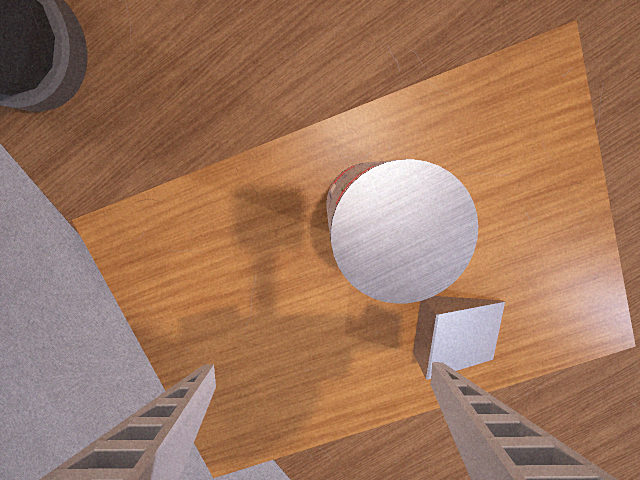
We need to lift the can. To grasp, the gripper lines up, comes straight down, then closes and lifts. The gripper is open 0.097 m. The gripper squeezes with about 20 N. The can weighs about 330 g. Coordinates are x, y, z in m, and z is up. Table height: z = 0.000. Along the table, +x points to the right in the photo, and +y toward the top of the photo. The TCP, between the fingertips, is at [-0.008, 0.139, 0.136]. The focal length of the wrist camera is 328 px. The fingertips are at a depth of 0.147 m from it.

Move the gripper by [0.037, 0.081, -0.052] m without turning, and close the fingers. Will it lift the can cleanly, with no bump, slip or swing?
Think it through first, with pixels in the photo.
Open fingertips: [300, 186] and [478, 184]
Their height above the table: 0.085 m
Way in: clear.
The fingers overlap it by 0.037 m from their tips.
Width at the pads: 0.062 m
Once gripped, the pads press on it about 20° from head-on.
Weight: about 330 g
Center of mass: [380, 215], 0.020 m horizontally from the middle of where it's gripped
The pads can hold that.
Answer: Yes
